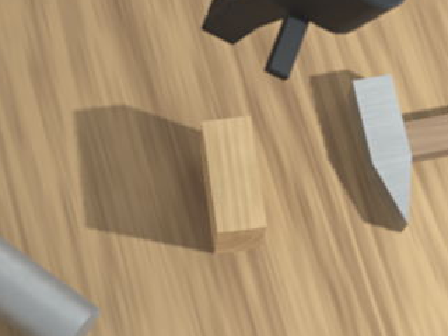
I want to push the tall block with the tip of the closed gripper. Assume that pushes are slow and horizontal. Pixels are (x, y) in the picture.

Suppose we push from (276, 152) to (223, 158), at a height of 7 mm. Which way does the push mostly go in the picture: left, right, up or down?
left

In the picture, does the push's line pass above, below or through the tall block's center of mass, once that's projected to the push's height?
Above it

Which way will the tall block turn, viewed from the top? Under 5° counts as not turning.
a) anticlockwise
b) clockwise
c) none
a
